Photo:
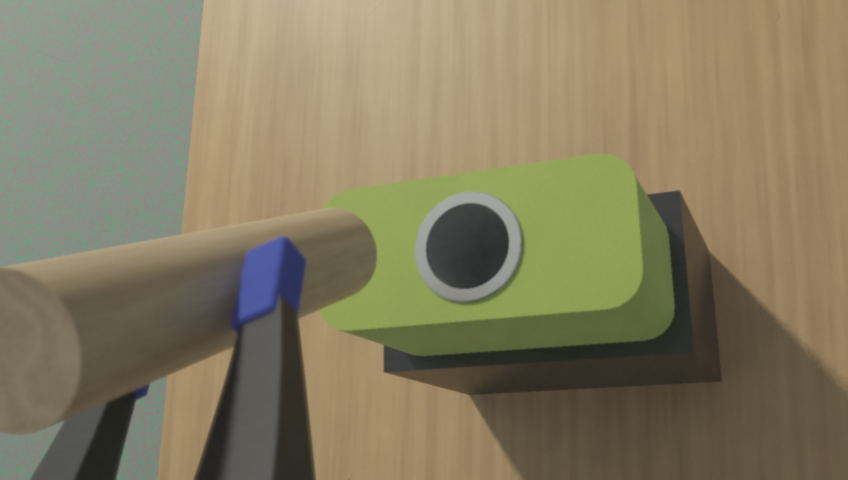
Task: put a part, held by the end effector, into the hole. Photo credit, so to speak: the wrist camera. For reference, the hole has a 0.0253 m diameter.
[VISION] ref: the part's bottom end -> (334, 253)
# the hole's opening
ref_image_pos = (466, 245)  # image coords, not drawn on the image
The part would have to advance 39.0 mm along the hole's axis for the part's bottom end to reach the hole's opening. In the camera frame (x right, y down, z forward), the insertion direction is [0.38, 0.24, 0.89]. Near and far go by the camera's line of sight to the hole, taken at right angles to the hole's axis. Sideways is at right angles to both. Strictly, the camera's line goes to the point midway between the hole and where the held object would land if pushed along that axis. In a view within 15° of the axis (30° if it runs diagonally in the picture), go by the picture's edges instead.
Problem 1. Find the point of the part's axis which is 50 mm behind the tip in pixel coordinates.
(238, 282)
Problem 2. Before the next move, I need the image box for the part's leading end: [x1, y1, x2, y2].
[292, 207, 377, 298]
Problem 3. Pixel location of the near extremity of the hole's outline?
(503, 265)
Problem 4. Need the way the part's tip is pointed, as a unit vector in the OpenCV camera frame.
[0.29, -0.10, 0.95]
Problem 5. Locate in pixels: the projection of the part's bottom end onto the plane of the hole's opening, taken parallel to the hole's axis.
(396, 283)
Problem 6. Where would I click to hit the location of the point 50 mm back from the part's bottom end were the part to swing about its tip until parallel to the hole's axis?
(220, 199)
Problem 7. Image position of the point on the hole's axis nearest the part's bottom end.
(413, 209)
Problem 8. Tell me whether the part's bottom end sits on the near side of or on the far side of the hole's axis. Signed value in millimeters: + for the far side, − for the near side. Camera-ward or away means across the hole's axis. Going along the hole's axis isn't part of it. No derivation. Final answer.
13.4
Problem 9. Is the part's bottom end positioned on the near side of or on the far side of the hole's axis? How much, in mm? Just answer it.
far side, 13.4 mm
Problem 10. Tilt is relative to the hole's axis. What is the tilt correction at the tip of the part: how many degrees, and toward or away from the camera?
14° toward the camera
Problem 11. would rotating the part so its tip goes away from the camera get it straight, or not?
no
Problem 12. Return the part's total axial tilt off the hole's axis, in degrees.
20 deg
